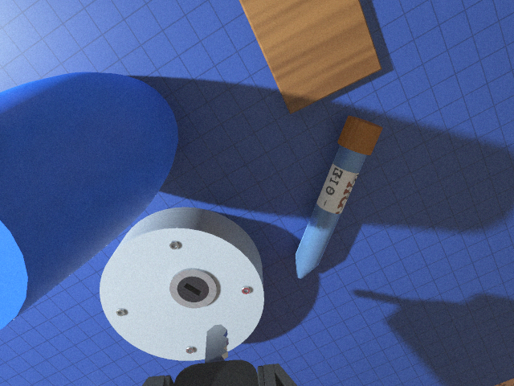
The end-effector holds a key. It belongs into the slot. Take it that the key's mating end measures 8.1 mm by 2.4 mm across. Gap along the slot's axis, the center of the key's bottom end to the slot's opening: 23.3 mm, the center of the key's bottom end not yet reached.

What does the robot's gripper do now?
Swing the key's back end 3.1° left and 2.6° farther from the camera, pivoting on its leading end. Turn it 40.7° clockwise, as seen from its back end. Shift the key 12.8 mm left and 2.7 mm farther from the camera. Then guide it straight in.
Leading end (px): (218, 327)
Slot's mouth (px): (193, 289)
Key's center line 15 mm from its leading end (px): (217, 358)
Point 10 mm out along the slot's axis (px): (189, 304)
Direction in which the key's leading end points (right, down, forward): [-0.08, -0.35, 0.93]
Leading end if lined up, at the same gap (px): (184, 328)
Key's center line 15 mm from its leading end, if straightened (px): (214, 359)
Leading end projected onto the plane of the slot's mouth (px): (222, 288)
